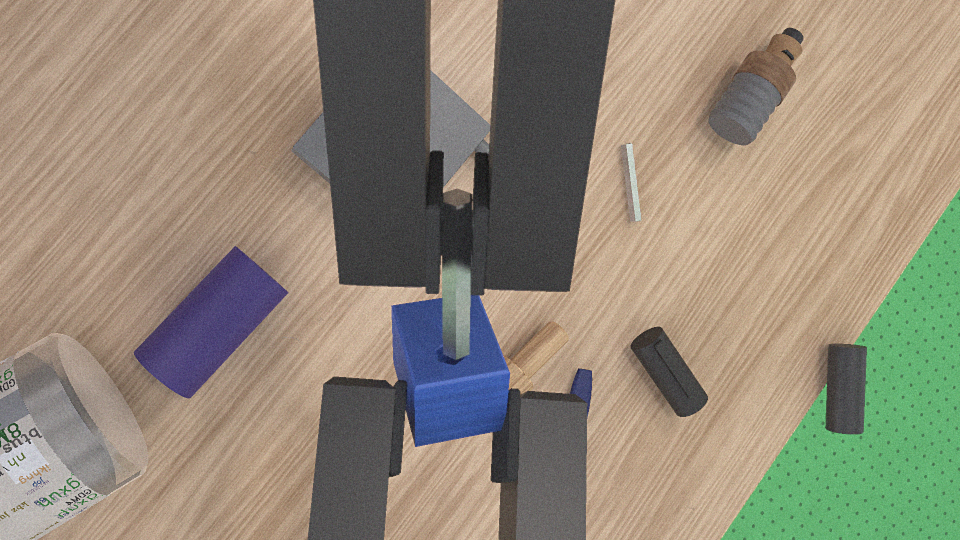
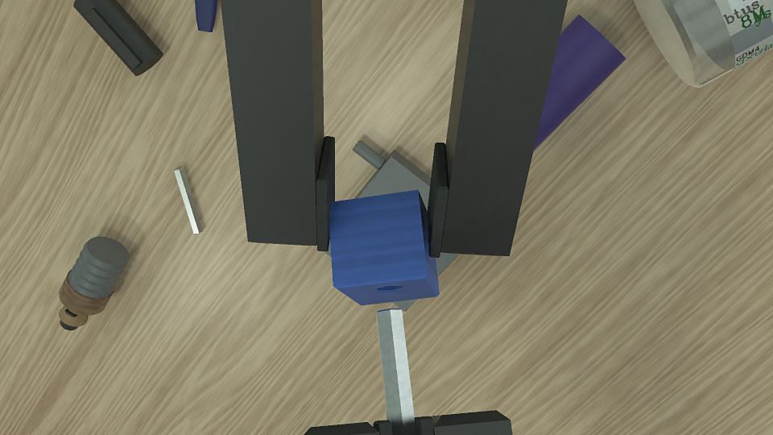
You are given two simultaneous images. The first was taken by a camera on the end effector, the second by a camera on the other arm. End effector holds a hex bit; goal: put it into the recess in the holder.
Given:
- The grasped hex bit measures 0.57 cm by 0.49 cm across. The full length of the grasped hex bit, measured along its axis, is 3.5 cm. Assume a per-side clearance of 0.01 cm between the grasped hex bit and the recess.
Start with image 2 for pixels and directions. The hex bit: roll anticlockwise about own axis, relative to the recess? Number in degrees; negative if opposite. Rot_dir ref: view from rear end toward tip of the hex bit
-15.2

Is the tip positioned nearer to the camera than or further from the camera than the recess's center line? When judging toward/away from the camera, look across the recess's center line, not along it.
Nearer

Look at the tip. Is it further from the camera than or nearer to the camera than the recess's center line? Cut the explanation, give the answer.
Nearer

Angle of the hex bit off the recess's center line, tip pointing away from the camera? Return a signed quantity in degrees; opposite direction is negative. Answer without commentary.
0.2

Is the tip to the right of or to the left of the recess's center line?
Left

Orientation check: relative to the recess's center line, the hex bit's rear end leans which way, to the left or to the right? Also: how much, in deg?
Right, 1.3°
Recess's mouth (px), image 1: (450, 353)
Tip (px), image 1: (456, 349)
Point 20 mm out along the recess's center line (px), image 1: (452, 276)
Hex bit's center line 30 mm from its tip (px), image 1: (456, 224)
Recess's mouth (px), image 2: (389, 288)
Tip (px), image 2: (388, 310)
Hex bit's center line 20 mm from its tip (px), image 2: (400, 415)
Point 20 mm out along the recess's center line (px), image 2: (398, 389)
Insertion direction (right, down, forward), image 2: [-0.09, -0.95, 0.29]
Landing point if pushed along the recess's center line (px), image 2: (386, 285)
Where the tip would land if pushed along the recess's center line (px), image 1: (455, 368)

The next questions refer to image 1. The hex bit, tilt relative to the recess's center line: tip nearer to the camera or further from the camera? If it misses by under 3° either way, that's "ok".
ok

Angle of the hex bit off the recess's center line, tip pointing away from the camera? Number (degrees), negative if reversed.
0.4
